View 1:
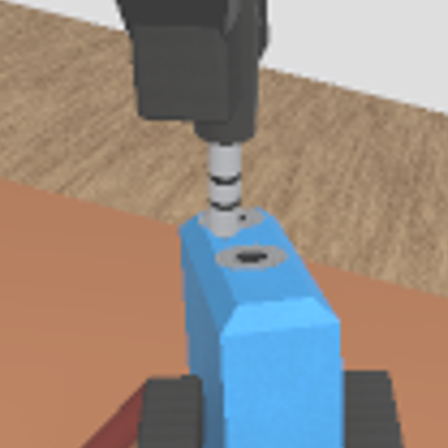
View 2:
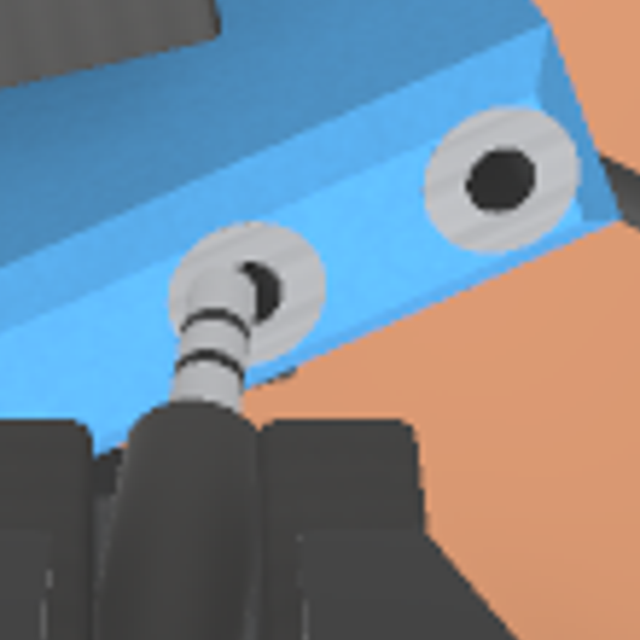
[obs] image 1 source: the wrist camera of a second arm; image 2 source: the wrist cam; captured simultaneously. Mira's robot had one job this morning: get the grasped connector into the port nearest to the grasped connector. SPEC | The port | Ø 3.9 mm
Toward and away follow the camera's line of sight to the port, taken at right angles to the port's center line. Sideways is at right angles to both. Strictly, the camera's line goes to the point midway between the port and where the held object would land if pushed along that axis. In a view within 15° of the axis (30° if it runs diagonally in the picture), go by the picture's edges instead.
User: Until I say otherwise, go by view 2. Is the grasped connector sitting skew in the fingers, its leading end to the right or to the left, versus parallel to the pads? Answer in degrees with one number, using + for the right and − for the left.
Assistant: 6
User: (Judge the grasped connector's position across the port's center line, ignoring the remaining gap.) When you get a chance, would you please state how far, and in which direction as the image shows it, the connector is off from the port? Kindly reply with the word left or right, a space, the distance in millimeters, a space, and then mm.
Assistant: left 1 mm
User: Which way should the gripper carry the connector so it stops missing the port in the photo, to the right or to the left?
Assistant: It should carry it to the right.
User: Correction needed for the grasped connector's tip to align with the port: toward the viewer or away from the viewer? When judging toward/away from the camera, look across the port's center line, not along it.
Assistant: away
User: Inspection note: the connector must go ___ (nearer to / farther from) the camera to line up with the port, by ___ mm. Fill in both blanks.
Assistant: Farther from, 3 mm
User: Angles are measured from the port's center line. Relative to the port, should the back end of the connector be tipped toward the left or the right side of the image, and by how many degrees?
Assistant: Toward the right side, 18 degrees
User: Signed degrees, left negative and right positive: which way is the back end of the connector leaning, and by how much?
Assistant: -18°
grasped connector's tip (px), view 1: (224, 231)
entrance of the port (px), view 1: (251, 257)
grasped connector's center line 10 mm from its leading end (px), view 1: (225, 159)
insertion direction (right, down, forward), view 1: [0.04, 0.95, 0.32]
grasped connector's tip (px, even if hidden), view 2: (223, 288)
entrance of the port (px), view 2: (247, 294)
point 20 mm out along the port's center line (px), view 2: (333, 490)
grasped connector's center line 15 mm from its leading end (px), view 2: (194, 469)
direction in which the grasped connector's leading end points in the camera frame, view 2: [0.10, -0.52, 0.85]
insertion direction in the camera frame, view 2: [-0.18, -0.41, 0.89]
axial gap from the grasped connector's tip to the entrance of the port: 4 mm
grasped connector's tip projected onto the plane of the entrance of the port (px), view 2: (209, 255)
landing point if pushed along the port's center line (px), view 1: (226, 262)
